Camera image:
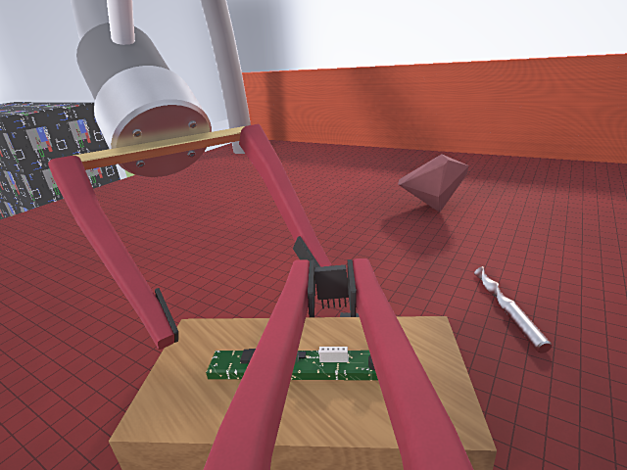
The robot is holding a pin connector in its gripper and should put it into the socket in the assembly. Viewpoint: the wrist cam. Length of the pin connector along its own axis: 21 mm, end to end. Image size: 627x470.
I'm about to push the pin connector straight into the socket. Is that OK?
Not yet. Tilt the pin connector's rear end 2° right, pivoting on its lower end. Roll it 3° clockwise, as seen from its rear end. Shift the pin connector 1.8 mm left and 3.7 mm away from the camera. Then push it straight in.
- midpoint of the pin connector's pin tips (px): [334, 307]
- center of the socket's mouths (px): [333, 348]
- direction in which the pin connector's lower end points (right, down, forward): [0.12, 0.89, 0.44]
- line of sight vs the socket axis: 47°
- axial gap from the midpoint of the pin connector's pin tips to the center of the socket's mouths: 27.9 mm
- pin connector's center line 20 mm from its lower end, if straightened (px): [332, 269]
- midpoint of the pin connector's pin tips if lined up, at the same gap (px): [330, 302]
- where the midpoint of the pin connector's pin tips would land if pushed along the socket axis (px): [337, 354]
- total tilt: 2°
